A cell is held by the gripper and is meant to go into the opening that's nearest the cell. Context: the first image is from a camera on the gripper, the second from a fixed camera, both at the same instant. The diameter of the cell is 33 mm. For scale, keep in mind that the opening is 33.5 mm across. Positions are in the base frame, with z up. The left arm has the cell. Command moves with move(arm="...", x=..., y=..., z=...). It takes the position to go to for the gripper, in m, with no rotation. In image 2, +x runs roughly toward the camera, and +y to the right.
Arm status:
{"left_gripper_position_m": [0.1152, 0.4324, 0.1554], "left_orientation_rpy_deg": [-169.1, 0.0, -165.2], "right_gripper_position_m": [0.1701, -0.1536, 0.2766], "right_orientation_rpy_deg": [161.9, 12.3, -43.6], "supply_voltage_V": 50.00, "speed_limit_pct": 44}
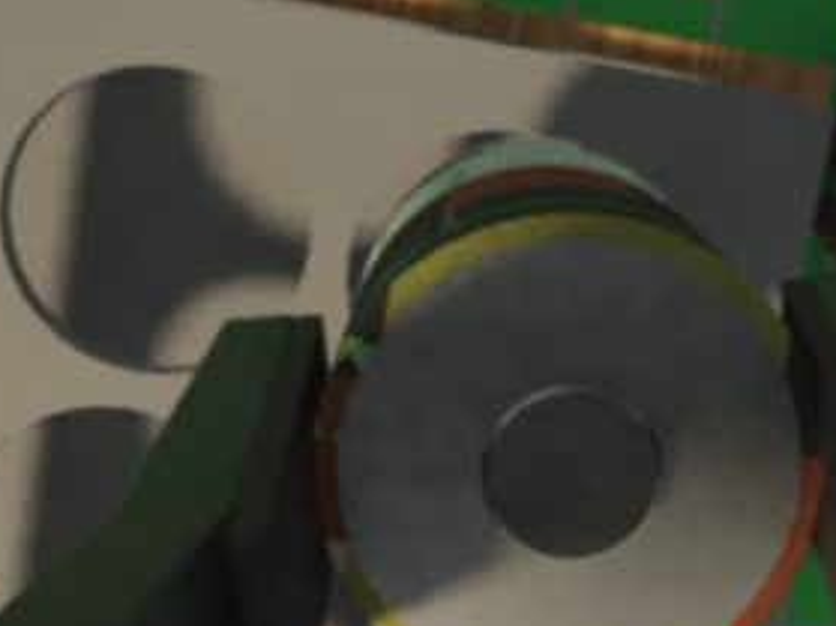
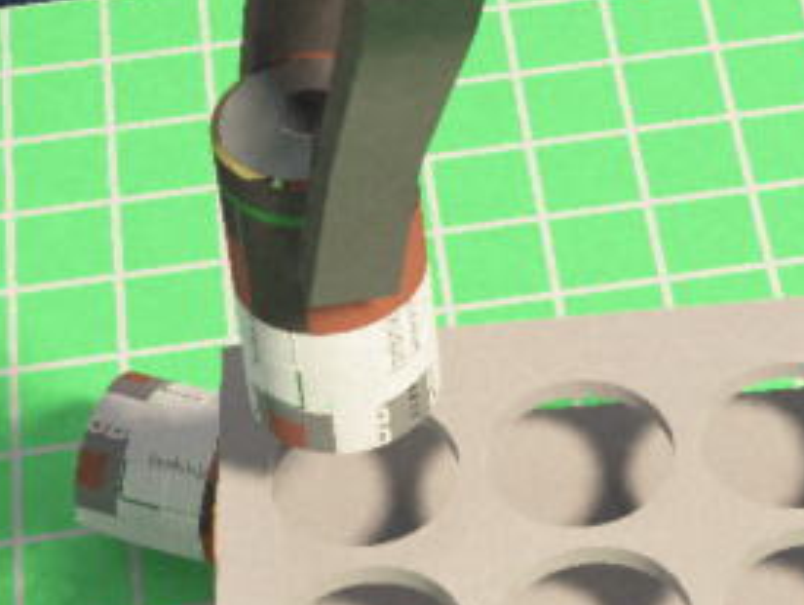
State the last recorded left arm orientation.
[-169.1, 0.0, -165.2]
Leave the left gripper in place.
move(arm="left", x=0.1152, y=0.4324, z=0.1554)
